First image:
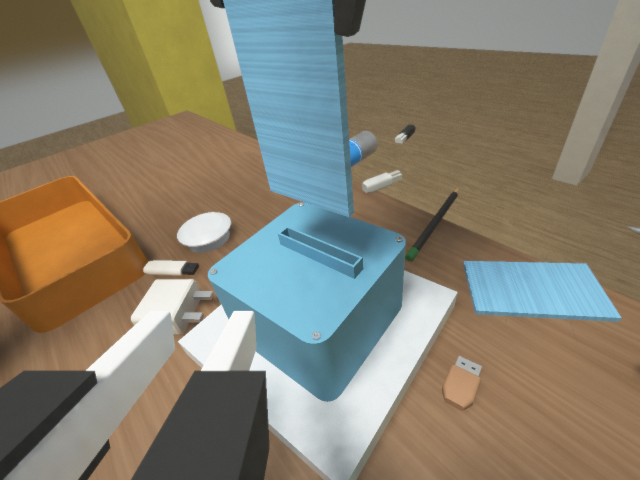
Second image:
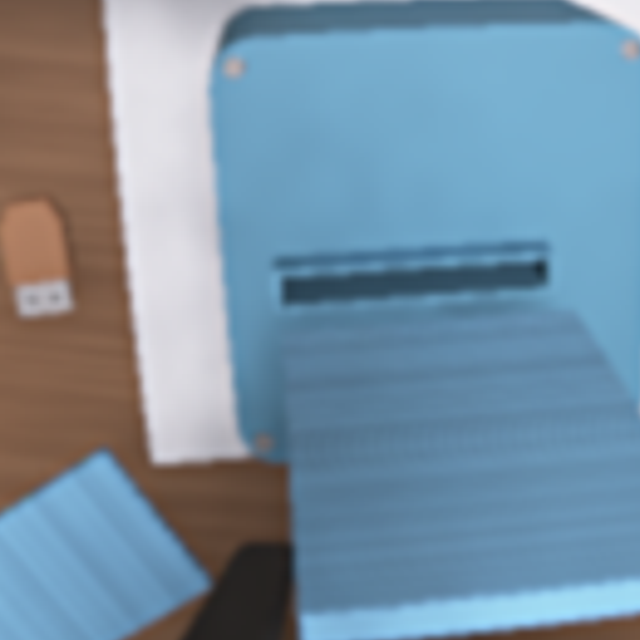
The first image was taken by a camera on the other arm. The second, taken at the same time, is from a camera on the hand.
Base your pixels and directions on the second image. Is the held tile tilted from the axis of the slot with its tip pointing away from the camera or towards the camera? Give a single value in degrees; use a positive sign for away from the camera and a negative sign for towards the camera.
0
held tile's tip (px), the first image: (309, 201)
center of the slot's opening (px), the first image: (317, 244)
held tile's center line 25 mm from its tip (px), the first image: (301, 156)
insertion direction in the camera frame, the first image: [0.12, 0.77, 0.63]
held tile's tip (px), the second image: (430, 331)
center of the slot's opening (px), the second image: (415, 282)
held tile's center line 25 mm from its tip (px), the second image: (449, 385)
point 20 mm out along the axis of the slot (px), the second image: (427, 316)
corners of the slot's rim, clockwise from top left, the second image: (279, 276), (548, 258), (548, 288), (281, 306)
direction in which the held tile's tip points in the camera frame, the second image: [-0.16, -0.38, 0.91]
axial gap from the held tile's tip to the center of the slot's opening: 31.4 mm
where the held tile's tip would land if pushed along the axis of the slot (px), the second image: (411, 276)
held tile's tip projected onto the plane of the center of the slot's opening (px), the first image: (316, 246)
